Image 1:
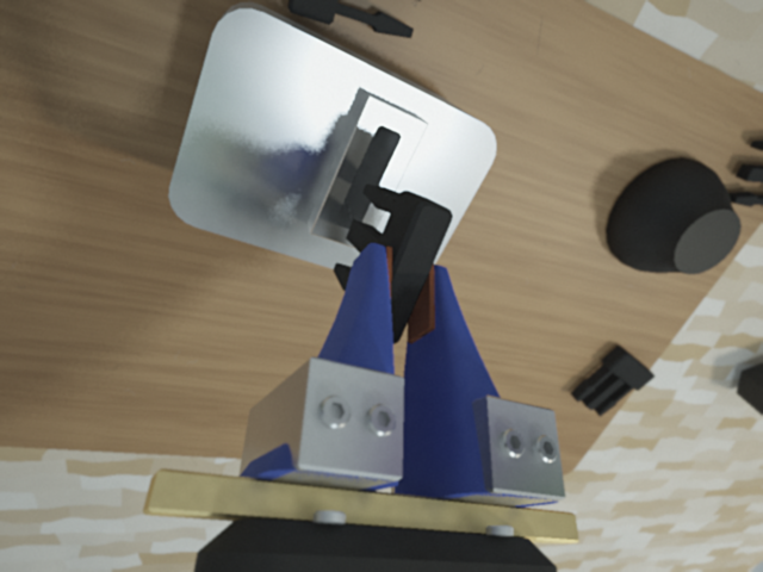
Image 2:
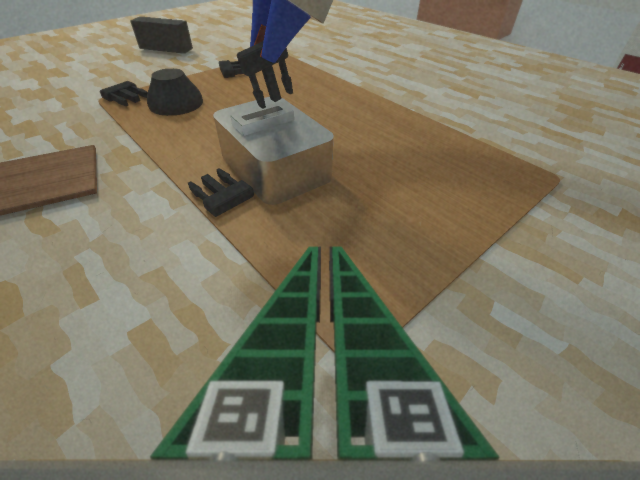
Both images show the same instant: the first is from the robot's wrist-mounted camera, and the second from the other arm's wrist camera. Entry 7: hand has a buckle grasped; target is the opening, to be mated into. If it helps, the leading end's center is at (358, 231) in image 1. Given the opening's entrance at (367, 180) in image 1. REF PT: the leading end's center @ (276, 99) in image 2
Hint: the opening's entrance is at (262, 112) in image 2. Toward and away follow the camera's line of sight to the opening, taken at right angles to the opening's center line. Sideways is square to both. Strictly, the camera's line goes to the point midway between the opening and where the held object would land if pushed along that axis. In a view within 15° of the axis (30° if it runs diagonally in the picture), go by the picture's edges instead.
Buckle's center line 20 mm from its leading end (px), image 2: (268, 74)
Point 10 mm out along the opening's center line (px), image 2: (261, 100)
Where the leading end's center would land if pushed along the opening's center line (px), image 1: (355, 223)
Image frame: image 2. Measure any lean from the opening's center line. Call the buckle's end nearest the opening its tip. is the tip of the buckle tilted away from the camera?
yes
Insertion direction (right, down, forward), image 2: [-0.02, 0.70, 0.71]
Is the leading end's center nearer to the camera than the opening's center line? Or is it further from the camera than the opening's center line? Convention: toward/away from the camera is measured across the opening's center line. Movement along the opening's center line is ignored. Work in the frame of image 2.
Further
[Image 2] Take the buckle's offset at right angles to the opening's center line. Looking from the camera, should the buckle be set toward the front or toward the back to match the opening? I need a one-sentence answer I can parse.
It should be set toward the front.
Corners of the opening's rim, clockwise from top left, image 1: (378, 123), (403, 134), (357, 232), (333, 223)
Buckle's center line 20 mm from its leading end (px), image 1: (380, 251)
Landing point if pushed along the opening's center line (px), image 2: (276, 107)
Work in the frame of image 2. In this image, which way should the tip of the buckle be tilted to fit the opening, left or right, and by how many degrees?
Left, 11 degrees
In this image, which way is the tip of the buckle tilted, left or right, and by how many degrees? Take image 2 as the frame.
Right, 11 degrees
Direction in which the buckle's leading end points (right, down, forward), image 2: [0.17, 0.63, 0.76]
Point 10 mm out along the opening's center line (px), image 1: (374, 192)
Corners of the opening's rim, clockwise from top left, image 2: (240, 116), (278, 105), (283, 109), (245, 120)
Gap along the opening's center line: 6.1 mm
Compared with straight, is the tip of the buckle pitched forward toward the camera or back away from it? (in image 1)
The tip is pitched back away from the camera.
